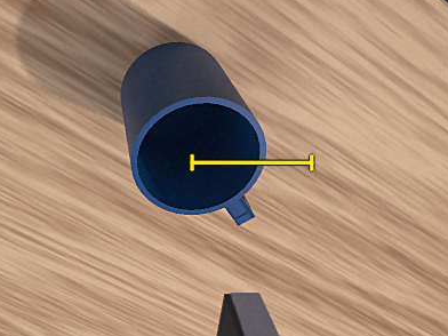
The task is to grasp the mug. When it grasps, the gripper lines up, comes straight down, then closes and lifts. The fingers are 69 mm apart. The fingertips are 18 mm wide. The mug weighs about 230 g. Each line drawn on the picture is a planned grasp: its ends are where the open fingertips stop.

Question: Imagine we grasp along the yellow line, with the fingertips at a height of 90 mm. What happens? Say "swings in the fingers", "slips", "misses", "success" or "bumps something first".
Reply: success
